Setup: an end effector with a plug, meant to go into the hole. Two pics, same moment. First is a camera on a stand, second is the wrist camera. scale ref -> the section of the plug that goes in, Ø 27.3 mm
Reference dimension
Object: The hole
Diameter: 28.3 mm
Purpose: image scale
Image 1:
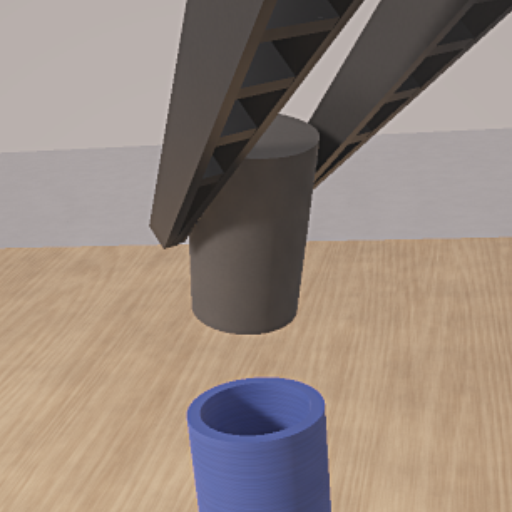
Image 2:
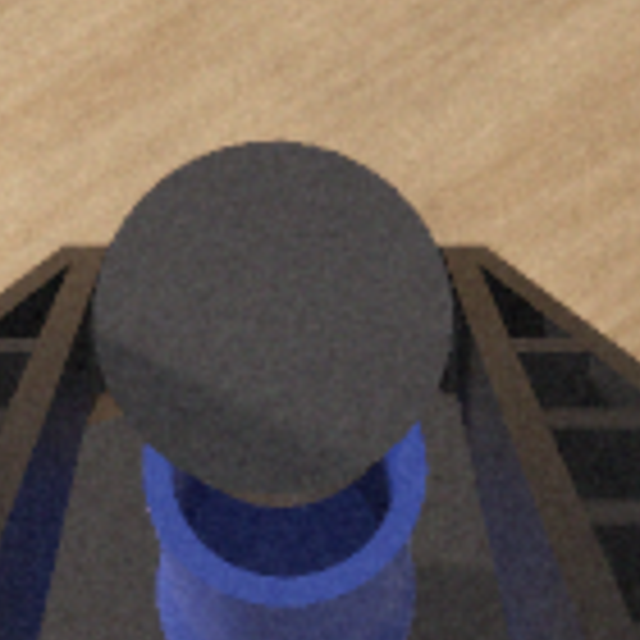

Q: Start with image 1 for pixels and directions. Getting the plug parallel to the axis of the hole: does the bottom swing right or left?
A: right
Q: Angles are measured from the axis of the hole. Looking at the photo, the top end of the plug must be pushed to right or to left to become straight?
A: left
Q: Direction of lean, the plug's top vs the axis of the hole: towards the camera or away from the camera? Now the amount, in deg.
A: towards, 9.4°
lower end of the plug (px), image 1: (244, 306)
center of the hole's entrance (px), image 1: (255, 407)
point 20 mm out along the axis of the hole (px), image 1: (248, 335)
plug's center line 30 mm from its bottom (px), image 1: (249, 190)
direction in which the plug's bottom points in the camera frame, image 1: [-0.03, 0.83, 0.55]
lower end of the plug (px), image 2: (280, 386)
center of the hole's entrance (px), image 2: (284, 463)
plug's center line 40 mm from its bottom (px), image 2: (273, 319)
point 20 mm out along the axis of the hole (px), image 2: (284, 411)
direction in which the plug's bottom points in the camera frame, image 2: [0.02, 0.24, 0.97]
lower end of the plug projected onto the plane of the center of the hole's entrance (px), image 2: (282, 462)
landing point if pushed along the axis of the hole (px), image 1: (254, 408)
